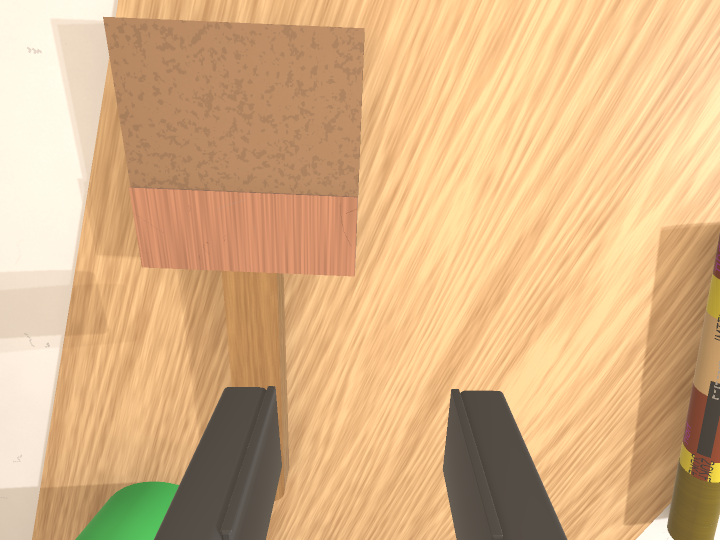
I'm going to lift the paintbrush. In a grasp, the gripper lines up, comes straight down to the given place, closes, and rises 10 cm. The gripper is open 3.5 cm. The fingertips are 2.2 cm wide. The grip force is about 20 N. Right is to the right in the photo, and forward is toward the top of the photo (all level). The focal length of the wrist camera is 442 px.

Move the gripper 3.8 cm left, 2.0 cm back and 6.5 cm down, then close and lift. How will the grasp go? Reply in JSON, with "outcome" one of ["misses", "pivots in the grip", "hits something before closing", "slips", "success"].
{"outcome": "success"}

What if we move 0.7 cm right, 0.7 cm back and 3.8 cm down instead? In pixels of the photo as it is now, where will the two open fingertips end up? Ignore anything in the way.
(326, 354) and (445, 355)

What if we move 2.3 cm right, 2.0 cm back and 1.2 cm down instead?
(386, 453) and (525, 456)

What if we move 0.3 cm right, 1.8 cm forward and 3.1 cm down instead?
(305, 286) and (442, 288)
